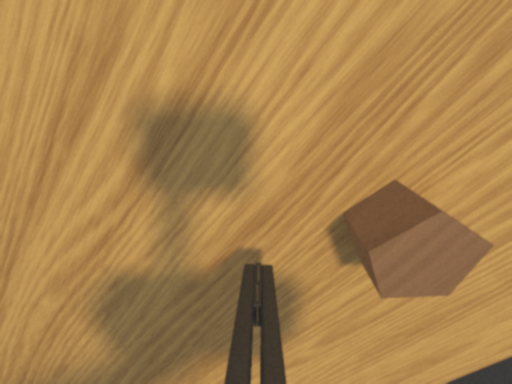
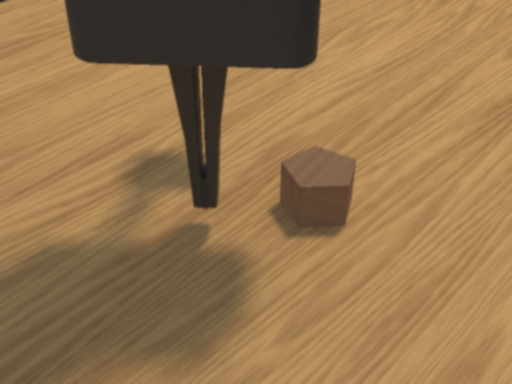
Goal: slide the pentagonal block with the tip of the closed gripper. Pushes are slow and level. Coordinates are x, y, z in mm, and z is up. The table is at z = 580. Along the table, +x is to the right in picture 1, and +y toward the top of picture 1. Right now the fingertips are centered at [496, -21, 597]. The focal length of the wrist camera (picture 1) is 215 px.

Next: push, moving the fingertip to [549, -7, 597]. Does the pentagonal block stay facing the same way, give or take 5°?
Yes.

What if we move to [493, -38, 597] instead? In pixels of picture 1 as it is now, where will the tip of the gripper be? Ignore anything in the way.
[251, 296]
